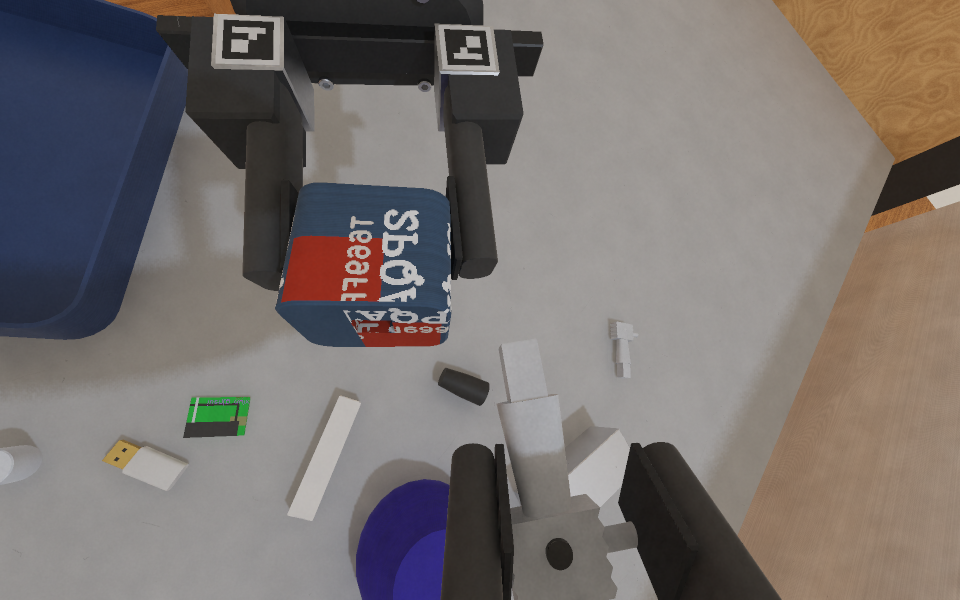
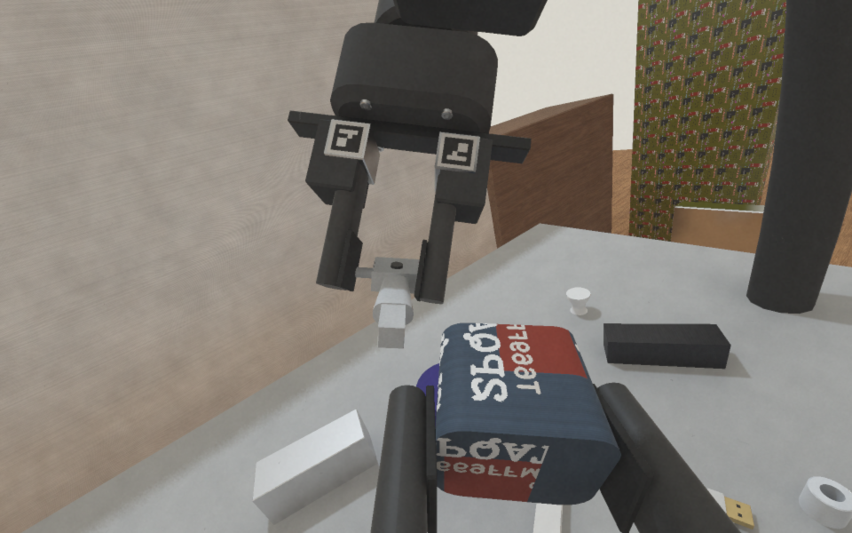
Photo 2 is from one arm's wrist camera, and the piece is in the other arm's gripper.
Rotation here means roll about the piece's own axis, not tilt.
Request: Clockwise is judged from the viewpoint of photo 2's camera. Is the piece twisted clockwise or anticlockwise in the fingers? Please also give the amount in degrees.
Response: 1.0° anticlockwise
